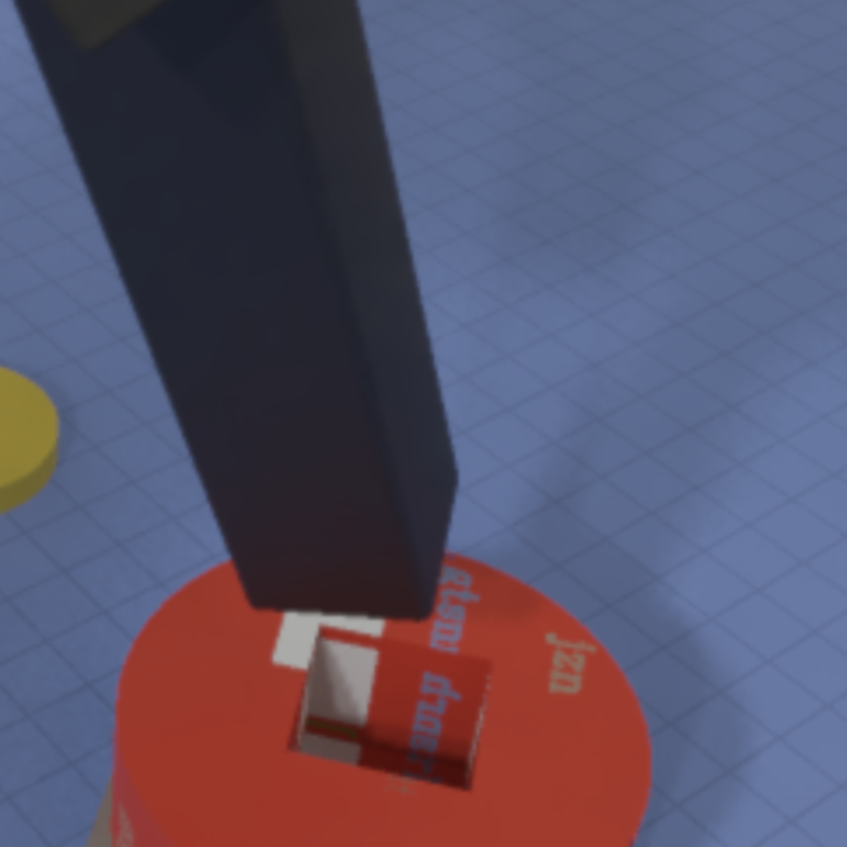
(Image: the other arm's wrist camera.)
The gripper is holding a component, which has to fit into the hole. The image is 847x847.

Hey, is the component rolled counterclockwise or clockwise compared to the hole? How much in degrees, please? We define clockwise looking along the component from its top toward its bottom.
1 deg clockwise
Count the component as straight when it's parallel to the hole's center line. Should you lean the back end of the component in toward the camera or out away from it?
away
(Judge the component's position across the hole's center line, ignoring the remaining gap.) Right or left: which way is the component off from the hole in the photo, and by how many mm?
Left, 7 mm
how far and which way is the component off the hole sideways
7 mm left
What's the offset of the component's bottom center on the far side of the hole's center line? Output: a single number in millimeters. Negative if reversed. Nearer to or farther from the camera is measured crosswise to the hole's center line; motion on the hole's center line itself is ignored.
0
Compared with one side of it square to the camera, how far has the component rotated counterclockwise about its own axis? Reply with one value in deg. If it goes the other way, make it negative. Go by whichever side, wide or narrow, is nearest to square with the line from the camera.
-24
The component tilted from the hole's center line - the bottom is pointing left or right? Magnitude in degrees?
14 deg right
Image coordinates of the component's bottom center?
[353, 537]
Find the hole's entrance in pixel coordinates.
[391, 704]
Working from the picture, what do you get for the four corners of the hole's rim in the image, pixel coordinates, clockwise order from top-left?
[319, 623], [493, 660], [470, 792], [285, 750]
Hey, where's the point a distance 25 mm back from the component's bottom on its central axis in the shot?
[310, 392]
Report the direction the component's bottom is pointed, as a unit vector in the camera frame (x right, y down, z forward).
[0.29, 0.58, 0.76]
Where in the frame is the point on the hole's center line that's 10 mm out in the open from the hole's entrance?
[403, 644]
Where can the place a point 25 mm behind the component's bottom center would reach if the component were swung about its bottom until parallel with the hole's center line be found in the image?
[382, 353]
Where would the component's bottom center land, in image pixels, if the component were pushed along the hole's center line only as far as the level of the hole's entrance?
[329, 689]
